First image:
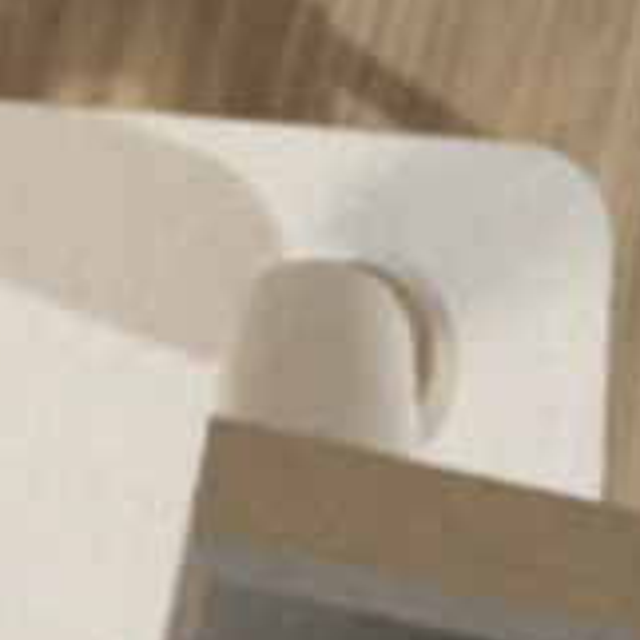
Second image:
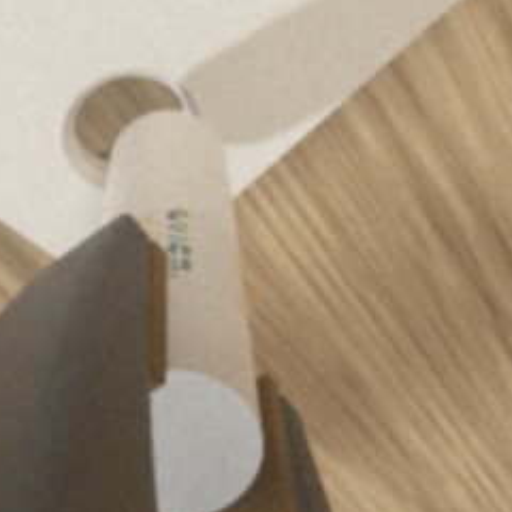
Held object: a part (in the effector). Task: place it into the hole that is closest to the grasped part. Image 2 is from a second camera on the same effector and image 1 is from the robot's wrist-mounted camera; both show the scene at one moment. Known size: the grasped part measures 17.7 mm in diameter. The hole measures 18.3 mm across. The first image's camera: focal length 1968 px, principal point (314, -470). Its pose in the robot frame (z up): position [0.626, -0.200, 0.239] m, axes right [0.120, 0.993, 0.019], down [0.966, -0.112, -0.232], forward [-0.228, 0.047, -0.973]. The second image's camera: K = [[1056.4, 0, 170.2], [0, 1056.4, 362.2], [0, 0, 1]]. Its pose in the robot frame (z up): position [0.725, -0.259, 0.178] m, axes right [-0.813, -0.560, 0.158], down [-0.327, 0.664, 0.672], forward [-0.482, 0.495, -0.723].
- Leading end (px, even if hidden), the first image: (317, 347)
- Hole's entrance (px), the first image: (346, 360)
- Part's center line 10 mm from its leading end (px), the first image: (315, 395)
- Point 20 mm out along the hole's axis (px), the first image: (354, 401)
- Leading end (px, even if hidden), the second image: (169, 165)
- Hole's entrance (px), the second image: (132, 134)
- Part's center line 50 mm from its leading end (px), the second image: (168, 332)
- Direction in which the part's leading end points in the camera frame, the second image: [0.00, -0.53, 0.85]
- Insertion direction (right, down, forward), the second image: [-0.16, -0.67, 0.72]
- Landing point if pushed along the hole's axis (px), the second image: (158, 130)
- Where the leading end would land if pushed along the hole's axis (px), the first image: (315, 329)
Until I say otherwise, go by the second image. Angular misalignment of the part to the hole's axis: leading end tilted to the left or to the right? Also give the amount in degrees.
Right, 6 deg
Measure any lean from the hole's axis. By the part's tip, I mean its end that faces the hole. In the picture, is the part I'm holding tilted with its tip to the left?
No
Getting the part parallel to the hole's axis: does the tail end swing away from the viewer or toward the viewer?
Away
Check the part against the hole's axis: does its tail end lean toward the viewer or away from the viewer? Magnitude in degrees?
Toward, 13 deg
